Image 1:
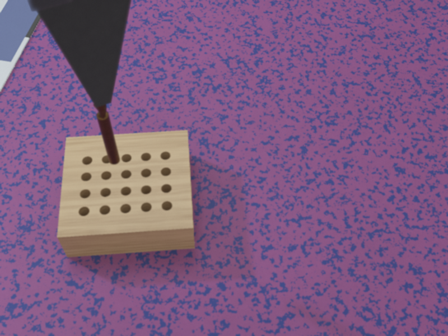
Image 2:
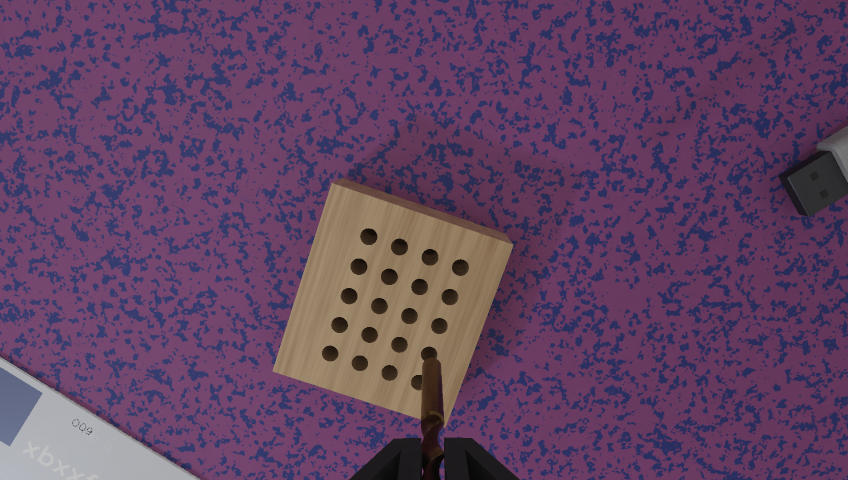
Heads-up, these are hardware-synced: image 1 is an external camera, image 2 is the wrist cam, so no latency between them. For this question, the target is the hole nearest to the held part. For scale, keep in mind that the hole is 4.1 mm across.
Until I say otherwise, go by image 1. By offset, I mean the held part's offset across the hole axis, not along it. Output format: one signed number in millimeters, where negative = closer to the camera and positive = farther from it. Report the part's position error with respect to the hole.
2.1
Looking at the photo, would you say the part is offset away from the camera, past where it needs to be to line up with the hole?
Yes
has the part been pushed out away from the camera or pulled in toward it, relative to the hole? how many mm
pushed out away from the camera, 2.1 mm
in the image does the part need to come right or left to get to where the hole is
left
